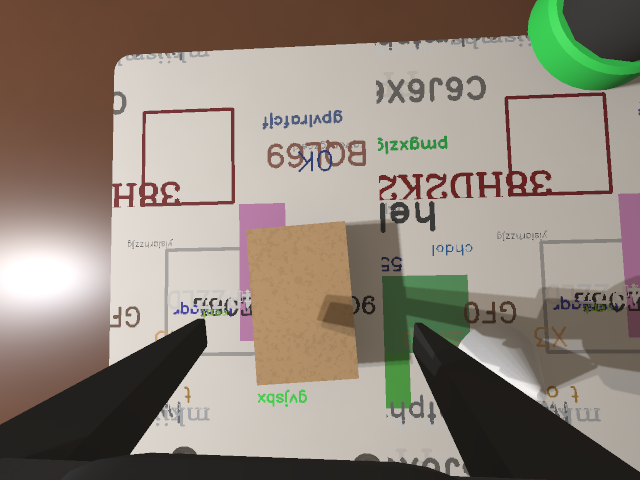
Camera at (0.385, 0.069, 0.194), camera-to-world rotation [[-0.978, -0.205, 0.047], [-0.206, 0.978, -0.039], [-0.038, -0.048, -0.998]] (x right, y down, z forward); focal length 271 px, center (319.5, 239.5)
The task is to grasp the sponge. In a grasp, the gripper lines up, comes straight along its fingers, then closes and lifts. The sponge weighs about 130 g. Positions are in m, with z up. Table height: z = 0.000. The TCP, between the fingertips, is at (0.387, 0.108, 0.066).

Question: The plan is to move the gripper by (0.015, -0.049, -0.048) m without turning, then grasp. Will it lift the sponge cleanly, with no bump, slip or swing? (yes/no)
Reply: yes
